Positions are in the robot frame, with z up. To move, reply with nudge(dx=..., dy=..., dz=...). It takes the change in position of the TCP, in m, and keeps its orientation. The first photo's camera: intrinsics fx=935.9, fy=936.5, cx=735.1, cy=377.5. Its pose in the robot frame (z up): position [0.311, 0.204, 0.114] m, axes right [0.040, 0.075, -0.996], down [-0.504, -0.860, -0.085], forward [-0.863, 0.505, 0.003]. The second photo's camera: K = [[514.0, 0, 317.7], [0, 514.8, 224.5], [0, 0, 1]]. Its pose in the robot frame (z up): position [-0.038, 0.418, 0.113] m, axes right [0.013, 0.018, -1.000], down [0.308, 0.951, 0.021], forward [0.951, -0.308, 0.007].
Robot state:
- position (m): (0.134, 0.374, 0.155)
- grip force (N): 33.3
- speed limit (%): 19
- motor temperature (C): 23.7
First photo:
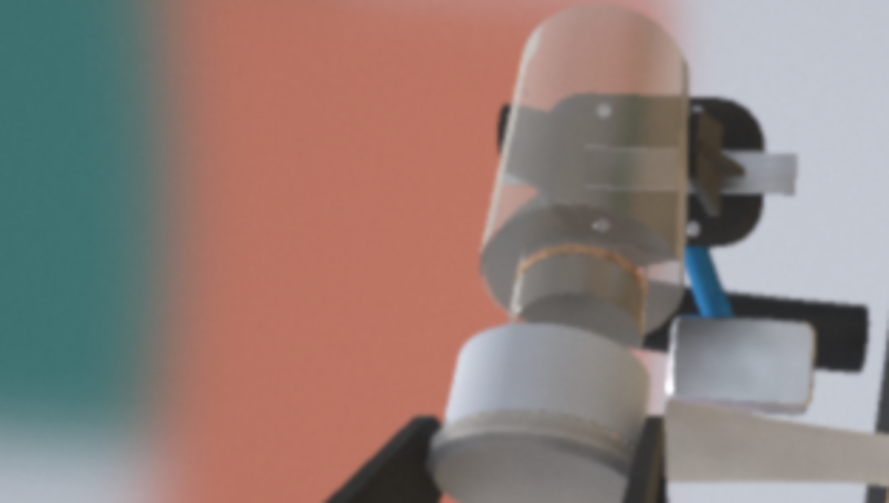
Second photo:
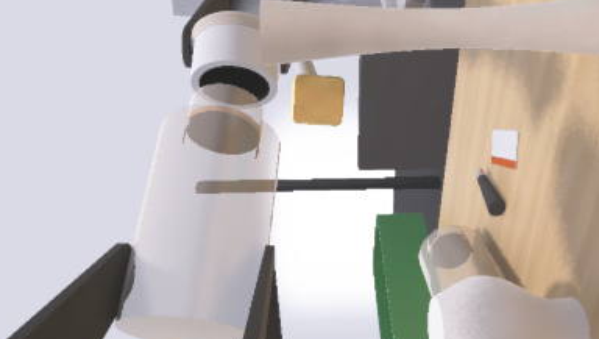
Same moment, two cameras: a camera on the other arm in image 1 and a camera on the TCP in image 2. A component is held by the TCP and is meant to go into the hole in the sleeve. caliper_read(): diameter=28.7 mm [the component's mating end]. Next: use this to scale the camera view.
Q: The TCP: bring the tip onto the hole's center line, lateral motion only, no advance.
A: nudge(dx=0.012, dy=0.000, dz=0.000)

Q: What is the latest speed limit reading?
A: 19%
